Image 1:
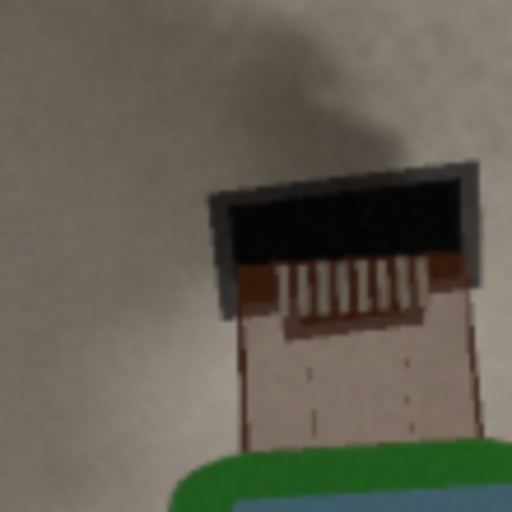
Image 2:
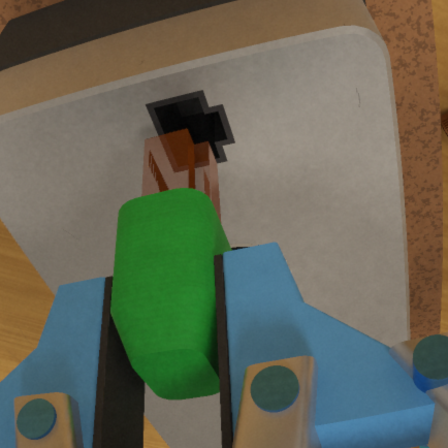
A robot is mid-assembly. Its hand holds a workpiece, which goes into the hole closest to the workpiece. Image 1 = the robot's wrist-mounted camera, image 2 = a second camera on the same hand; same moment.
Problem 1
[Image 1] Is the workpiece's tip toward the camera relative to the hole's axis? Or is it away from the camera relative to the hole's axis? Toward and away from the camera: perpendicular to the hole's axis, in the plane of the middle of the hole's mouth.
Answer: toward

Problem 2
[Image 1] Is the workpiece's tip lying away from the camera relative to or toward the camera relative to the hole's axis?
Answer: toward

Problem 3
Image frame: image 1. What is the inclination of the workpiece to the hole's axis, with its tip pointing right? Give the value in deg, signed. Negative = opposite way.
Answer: +5.4

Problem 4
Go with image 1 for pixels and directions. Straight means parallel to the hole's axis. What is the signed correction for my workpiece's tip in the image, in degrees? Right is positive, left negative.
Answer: -5.4°

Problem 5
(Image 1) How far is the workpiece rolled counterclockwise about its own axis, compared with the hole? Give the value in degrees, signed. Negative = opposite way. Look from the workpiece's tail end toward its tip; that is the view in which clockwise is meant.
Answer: 0.0

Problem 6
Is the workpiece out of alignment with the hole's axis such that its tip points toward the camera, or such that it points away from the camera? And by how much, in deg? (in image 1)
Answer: toward, 0.9°

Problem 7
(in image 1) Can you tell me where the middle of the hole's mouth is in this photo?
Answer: (347, 241)

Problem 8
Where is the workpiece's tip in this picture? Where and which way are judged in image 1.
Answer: (354, 301)

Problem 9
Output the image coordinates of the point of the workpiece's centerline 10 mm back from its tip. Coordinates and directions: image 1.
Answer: (362, 446)

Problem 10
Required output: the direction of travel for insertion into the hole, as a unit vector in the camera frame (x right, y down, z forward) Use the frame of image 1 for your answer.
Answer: [-0.17, -0.77, 0.61]

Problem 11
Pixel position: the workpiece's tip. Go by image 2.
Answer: (178, 160)

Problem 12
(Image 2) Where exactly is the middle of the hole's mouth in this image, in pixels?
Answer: (187, 133)

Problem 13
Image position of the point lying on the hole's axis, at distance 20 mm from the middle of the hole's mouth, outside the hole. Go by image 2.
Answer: (182, 219)

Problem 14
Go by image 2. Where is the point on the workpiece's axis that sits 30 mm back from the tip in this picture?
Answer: (178, 330)

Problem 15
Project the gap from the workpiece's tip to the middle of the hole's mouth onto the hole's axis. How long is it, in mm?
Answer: 6.1 mm

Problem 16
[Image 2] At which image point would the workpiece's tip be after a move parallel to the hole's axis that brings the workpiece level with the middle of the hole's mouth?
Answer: (179, 137)

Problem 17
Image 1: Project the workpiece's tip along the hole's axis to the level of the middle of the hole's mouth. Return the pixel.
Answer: (339, 222)

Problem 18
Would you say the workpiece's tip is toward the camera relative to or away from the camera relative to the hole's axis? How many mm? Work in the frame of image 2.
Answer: away, 0.9 mm

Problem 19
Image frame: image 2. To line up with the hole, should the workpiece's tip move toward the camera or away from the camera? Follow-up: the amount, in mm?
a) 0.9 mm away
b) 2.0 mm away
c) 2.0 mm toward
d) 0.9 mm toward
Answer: d
